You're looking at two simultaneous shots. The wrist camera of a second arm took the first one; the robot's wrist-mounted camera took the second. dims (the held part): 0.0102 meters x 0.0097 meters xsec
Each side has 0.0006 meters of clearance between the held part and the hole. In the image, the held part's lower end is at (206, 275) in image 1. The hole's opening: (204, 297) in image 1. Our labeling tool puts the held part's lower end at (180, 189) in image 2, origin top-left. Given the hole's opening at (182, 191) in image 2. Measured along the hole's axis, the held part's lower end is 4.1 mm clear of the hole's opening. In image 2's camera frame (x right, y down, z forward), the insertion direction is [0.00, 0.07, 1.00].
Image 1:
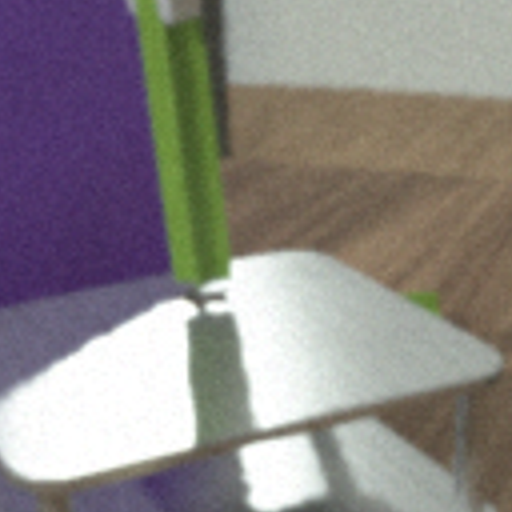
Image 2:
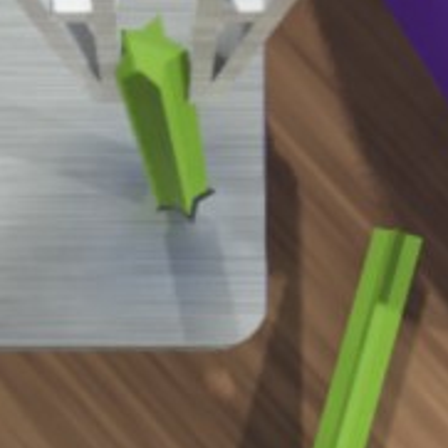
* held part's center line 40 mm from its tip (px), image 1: (176, 52)
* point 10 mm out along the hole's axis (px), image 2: (184, 181)
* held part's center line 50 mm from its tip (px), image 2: (156, 88)
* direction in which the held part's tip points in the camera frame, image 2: [0.09, 0.18, 0.98]
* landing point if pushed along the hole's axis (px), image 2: (179, 193)
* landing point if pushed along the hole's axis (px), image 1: (207, 298)

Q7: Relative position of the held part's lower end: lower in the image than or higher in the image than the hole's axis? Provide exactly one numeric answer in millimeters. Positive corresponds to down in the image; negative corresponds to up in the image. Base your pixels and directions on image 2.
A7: 0.4

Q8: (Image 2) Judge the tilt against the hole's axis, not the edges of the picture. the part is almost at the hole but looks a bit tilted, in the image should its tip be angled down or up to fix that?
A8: its tip should be angled up.

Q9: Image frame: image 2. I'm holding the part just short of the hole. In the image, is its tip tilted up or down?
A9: Down

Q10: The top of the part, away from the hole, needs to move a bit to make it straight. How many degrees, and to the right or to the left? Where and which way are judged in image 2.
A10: 5° to the right

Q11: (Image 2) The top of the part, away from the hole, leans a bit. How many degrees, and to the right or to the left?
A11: 5° to the left
